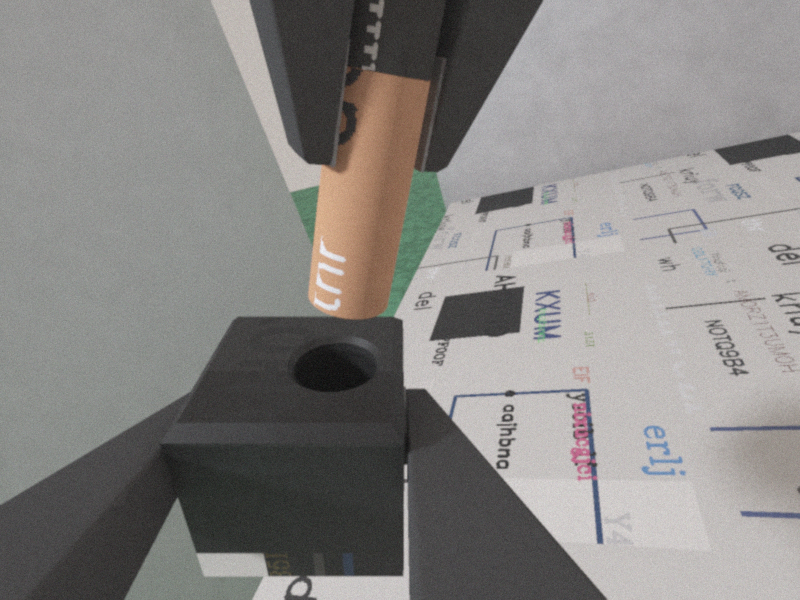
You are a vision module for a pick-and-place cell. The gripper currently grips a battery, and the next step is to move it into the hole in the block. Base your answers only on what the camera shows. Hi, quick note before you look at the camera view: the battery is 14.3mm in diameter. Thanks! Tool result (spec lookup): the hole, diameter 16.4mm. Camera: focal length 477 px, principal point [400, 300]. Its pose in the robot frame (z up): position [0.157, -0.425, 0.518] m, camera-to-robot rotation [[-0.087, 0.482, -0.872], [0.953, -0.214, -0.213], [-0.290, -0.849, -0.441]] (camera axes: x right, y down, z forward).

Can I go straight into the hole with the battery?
No. Swing the battery's rear end 10.2° left, pivoting on its tip. Move the battery 3.2 mm left and 1.6 mm away from the camera. Then guide it straight in.

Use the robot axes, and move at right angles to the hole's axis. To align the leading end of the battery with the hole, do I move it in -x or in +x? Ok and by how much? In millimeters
0.9 mm -x

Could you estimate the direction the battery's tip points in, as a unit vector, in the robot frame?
[0.03, -0.45, -0.89]

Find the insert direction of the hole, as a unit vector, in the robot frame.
[0.00, -0.29, -0.96]

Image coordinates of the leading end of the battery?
[348, 300]

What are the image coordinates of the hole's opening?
[335, 361]

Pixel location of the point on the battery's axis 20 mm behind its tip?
[364, 192]

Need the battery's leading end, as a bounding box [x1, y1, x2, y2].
[308, 281, 387, 321]

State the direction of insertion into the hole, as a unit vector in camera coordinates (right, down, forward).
[0.00, 0.88, 0.48]

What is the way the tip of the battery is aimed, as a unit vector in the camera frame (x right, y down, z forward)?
[-0.18, 0.87, 0.46]

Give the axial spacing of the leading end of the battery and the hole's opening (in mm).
14.4

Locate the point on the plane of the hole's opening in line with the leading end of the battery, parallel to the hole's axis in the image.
[352, 364]

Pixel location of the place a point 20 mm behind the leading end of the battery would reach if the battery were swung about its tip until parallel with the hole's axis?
[341, 190]

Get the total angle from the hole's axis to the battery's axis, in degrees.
10.2
